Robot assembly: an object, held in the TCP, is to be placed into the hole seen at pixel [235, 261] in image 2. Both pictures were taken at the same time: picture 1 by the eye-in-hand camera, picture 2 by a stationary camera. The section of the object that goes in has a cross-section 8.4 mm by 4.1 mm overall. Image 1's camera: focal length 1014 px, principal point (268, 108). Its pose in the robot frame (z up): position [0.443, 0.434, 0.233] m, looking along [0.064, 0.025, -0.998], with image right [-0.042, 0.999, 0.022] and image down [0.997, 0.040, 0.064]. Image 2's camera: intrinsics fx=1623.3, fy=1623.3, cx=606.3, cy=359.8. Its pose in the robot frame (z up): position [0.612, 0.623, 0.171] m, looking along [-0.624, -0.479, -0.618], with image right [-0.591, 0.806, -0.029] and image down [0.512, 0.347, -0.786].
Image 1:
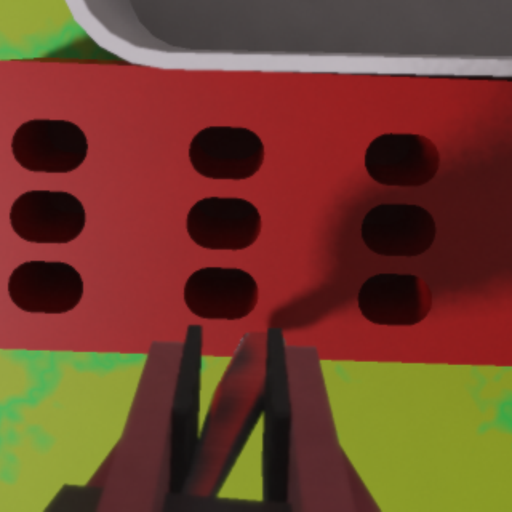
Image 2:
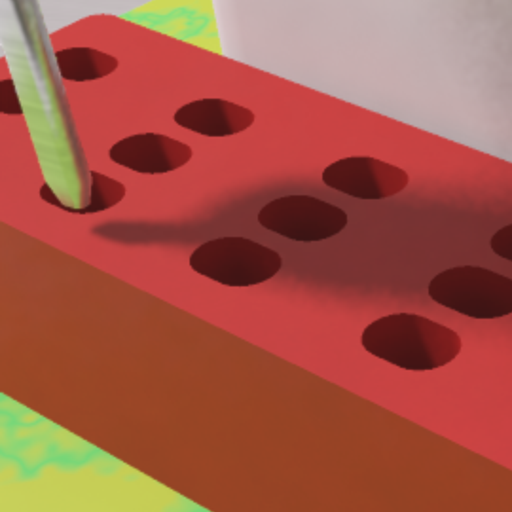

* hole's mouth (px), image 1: (395, 299)
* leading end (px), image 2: (75, 203)
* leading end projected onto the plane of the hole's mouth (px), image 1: (265, 331)
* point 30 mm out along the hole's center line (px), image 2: (196, 72)
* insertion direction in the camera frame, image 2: [0.03, 0.79, 0.62]
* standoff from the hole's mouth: 4.8 mm
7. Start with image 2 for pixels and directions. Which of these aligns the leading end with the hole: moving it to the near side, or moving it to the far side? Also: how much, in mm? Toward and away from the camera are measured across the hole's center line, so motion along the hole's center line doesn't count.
near side, 16.4 mm
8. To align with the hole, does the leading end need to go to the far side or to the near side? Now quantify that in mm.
near side, 16.4 mm
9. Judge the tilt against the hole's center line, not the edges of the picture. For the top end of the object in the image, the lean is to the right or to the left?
left
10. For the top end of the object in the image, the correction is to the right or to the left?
right
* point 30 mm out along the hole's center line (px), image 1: (421, 346)
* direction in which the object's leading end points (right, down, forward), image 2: [0.11, 0.84, 0.53]
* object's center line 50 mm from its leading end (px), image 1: (228, 426)
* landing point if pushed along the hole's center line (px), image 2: (83, 230)
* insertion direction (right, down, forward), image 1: [-0.02, -0.06, 1.00]
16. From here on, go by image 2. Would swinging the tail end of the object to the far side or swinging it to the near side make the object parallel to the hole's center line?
near side
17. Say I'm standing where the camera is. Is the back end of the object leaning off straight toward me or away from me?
Away
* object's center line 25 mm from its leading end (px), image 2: (25, 40)
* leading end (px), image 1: (265, 338)
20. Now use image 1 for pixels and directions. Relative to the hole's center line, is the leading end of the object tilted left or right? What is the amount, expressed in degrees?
right, 6.0°
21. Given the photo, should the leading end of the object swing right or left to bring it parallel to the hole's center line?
left
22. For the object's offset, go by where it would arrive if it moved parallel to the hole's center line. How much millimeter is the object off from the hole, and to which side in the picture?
25.7 mm to the left
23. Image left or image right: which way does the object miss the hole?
Image left
